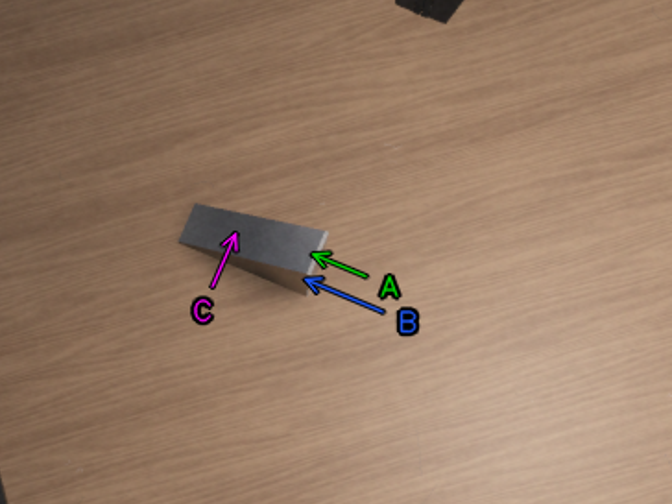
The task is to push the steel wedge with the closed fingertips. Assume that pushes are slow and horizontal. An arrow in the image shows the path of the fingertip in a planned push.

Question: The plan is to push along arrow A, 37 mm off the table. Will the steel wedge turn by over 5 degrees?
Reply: No.

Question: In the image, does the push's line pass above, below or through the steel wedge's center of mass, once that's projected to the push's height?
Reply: Through it

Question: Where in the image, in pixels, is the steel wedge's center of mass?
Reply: [269, 250]

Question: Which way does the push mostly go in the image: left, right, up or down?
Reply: left

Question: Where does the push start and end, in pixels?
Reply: From [366, 276] to [313, 254]
